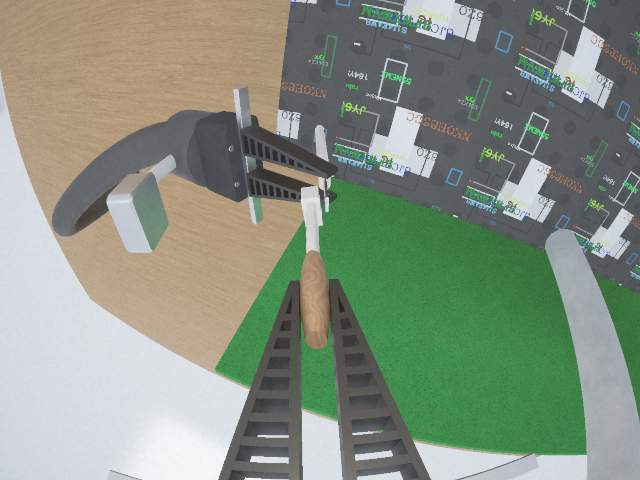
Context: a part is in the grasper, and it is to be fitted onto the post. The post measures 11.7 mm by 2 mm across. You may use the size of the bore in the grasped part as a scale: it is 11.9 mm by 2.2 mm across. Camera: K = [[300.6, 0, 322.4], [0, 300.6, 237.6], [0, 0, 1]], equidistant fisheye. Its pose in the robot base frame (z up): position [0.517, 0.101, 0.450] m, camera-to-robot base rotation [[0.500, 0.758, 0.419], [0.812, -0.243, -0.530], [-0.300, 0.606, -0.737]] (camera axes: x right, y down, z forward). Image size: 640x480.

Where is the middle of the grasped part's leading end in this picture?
(311, 200)
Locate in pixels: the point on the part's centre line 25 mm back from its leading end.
(312, 222)
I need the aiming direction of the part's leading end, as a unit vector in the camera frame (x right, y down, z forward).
[-0.05, -0.60, 0.80]
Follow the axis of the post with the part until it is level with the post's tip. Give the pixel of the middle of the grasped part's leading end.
(311, 198)
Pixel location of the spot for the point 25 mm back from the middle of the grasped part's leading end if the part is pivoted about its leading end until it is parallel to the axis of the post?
(312, 224)
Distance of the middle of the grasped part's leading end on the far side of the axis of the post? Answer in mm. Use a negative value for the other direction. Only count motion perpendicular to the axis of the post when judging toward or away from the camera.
-5.4
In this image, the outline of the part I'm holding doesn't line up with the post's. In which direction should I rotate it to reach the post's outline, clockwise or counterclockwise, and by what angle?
Clockwise, 6.8°.
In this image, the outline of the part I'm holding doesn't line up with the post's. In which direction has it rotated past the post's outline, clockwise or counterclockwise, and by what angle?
Counterclockwise, 6.8°.
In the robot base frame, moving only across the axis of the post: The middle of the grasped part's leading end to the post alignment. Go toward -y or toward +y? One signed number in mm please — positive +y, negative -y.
5.4
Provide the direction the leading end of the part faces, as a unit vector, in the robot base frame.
[-0.14, -0.31, -0.94]
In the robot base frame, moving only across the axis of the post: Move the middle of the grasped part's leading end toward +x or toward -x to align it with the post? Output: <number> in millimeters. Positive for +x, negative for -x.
9.1
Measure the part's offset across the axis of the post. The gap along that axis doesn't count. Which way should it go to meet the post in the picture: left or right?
Right
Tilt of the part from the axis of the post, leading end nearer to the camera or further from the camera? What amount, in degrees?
2.4° further
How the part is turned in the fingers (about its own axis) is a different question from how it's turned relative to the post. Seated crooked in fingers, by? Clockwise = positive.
-6.8°
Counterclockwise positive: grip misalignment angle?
+6.8°
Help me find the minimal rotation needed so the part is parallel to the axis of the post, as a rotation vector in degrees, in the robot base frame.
[1, 2, -1]
